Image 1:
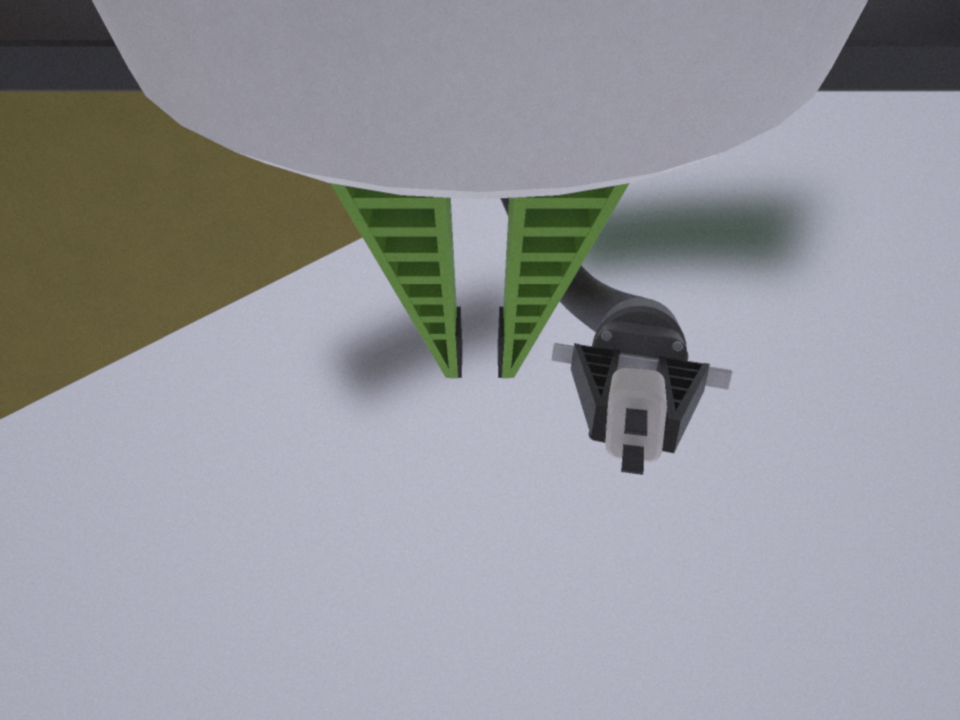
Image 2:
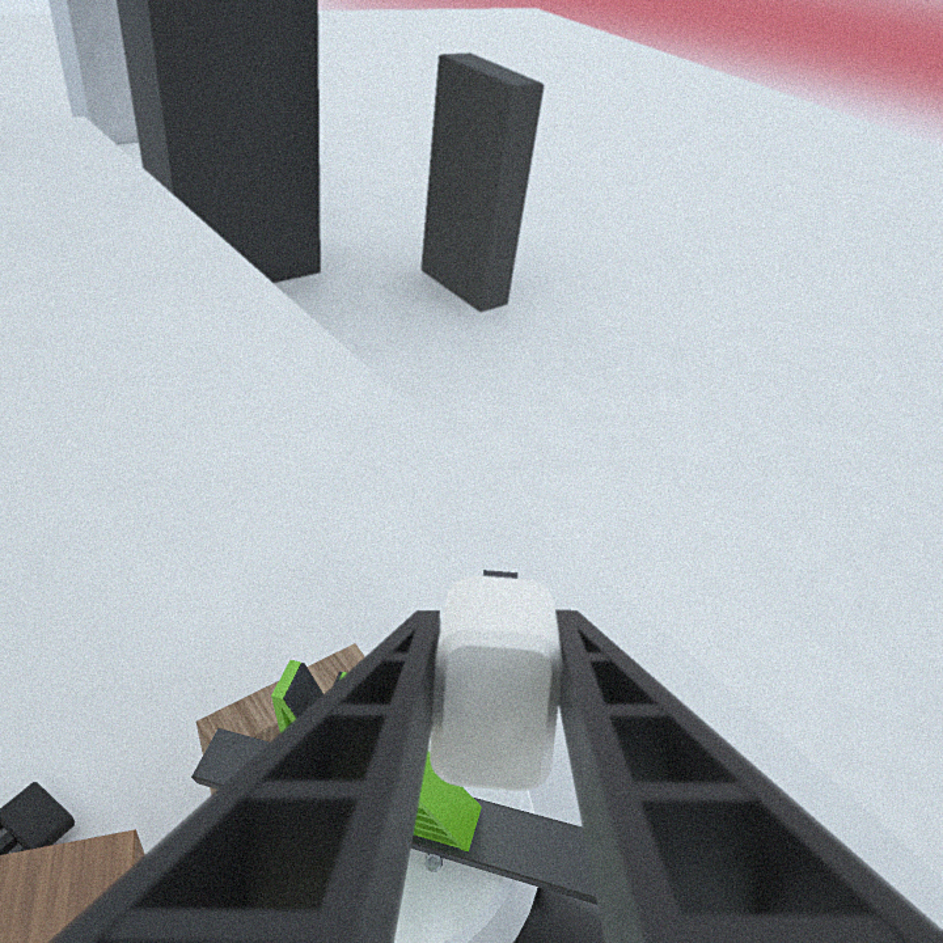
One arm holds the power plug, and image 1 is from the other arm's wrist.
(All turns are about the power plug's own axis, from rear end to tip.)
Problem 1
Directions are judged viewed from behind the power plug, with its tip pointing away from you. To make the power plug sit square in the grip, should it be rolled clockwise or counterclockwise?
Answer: Counterclockwise
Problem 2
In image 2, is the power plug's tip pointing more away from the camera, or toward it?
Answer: Away
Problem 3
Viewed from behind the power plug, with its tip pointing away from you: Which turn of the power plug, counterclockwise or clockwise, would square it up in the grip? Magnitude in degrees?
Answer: 5 degrees counterclockwise
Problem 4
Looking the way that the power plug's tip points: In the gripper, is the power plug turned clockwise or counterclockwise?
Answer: Clockwise
